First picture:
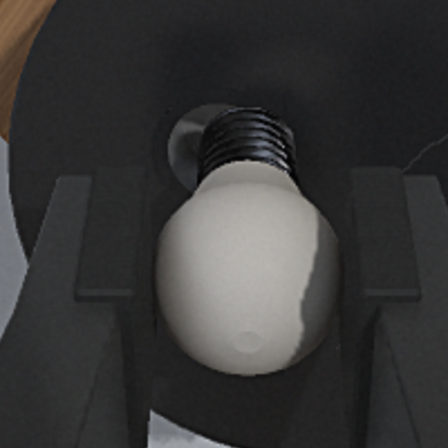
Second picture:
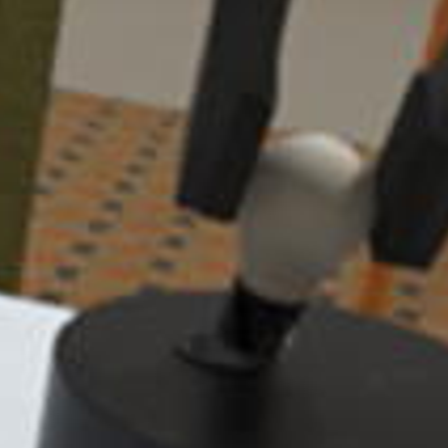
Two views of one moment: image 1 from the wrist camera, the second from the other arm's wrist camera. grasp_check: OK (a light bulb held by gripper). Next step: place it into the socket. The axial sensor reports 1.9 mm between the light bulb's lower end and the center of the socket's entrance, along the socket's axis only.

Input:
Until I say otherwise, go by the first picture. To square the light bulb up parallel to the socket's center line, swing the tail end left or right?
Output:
left
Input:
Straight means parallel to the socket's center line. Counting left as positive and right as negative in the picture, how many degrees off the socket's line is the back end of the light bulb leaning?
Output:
-10°
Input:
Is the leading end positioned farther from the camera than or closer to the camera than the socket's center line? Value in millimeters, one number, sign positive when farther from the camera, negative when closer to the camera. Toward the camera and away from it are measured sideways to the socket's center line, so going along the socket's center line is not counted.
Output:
-3.2
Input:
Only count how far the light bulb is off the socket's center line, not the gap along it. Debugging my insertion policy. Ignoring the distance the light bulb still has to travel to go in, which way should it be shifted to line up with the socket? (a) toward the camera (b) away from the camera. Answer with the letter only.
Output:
b
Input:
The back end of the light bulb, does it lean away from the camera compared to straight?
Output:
Yes
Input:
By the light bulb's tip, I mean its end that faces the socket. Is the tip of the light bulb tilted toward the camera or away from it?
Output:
toward
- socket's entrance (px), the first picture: (218, 153)
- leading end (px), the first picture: (247, 145)
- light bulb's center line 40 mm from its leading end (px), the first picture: (247, 336)
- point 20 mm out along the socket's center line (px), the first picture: (200, 203)
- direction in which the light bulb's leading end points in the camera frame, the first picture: [0.00, -0.61, 0.79]
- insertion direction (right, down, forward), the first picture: [0.10, -0.39, 0.92]
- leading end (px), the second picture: (250, 339)
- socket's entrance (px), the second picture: (225, 349)
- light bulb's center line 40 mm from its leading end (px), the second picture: (326, 152)
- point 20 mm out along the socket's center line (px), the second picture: (248, 245)
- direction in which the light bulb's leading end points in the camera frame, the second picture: [-0.18, 0.70, 0.70]
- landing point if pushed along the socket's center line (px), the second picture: (248, 349)
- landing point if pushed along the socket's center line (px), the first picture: (249, 141)
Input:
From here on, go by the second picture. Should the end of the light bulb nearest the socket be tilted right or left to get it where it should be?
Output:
right
